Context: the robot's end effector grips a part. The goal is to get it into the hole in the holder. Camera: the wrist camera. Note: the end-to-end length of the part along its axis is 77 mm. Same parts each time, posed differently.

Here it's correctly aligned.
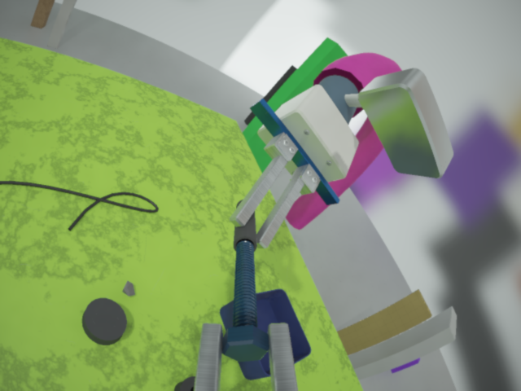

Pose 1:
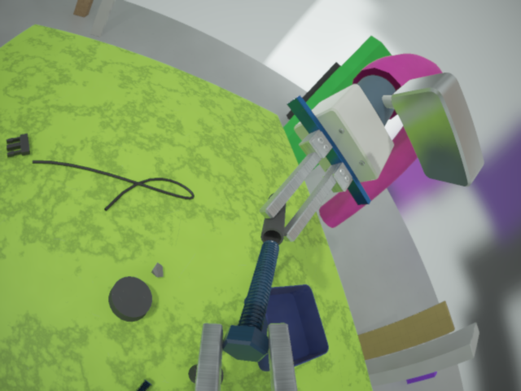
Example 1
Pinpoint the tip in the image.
x=270, y=246

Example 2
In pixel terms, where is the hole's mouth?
x=272, y=237

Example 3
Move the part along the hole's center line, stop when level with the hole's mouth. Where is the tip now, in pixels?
x=272, y=237

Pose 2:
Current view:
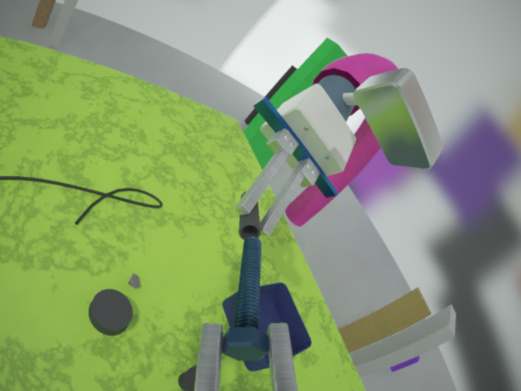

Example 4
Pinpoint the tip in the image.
x=252, y=243

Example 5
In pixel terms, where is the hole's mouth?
x=249, y=232

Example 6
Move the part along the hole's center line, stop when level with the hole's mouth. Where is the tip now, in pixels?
x=252, y=229
